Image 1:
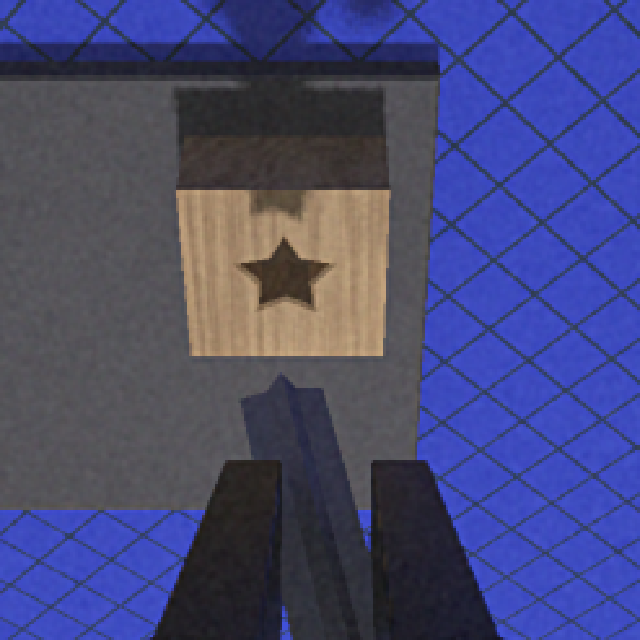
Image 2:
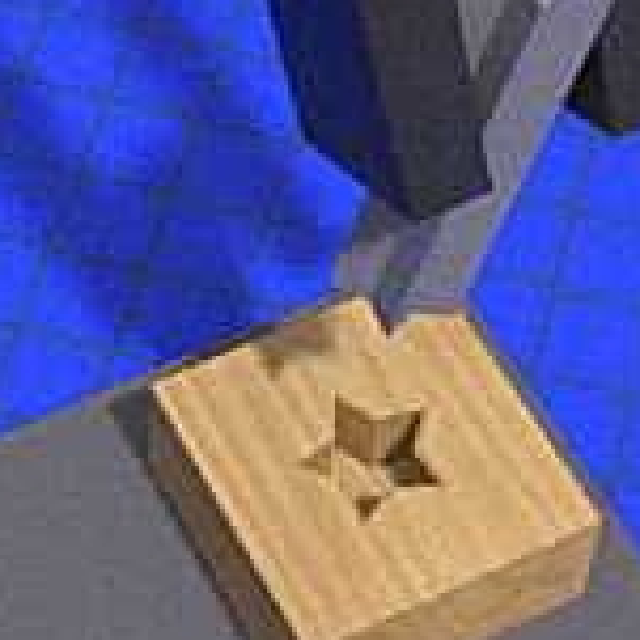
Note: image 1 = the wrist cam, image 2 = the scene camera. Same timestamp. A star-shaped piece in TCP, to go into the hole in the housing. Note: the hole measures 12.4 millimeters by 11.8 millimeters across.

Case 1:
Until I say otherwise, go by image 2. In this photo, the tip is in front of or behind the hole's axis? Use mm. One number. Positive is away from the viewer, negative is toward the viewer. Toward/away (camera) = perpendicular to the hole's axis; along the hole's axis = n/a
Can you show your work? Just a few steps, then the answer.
Image 2: tip at [391, 286], hole at [371, 451]
Image 1: tip at [280, 400], hole at [285, 277]
Let g be the gap along the axis, d the offset away from image 2's camera, and s the offset to the right in image 2
s ≈ 0.0 mm
In image 2 it looks 12.9 mm out along the axis: 0.51 g + 0.86 d = 12.9
In image 1 it looks 15.1 mm out along the axis: 0.6 g - 0.67 d + 0.42 s = 15.1
Solving: g = 25.2 mm, d = 0.0 mm
Answer: 0.0
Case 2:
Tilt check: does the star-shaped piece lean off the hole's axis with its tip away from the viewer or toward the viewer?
toward
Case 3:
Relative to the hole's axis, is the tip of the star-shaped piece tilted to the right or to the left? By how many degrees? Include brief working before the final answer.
Tip at [391, 286]
30 mm back along its center line: [506, 39]
If it were straight, that would be at [420, 47]
The difference has a component of 84.6 px to the right
At about 14.4 px/mm, that's 84.6 / 14.4 = 5.9 mm
Its rear end leans asin(5.9 / 30) = 11° that way, so its tip points to the left
Answer: left, 11°
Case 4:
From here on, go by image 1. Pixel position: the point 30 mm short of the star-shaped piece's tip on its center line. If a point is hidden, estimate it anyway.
[329, 597]
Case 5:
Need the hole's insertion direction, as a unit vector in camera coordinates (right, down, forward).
[0.00, -0.65, 0.76]
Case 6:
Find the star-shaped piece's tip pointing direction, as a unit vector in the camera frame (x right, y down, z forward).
[-0.20, -0.68, 0.71]
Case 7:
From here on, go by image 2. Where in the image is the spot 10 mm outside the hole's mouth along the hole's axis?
[379, 389]
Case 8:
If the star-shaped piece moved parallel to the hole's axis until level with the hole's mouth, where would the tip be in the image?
[372, 450]
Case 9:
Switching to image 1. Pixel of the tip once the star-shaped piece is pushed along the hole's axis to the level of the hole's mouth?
[285, 277]
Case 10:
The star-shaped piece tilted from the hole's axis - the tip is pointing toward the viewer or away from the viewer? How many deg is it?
toward, 3°
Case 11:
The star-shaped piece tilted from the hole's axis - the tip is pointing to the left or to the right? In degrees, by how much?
left, 12°
